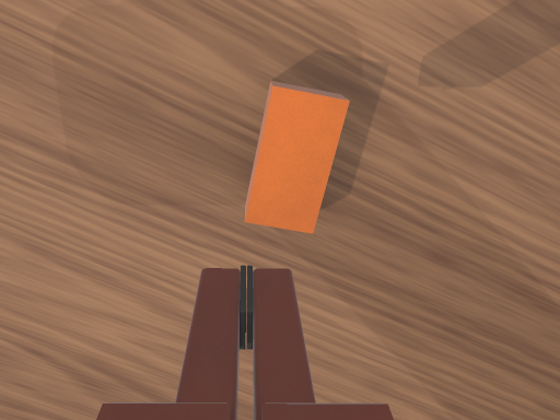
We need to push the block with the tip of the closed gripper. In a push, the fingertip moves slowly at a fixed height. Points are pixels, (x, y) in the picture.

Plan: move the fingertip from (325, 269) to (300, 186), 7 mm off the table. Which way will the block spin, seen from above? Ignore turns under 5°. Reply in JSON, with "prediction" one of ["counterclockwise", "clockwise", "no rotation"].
{"prediction": "no rotation"}
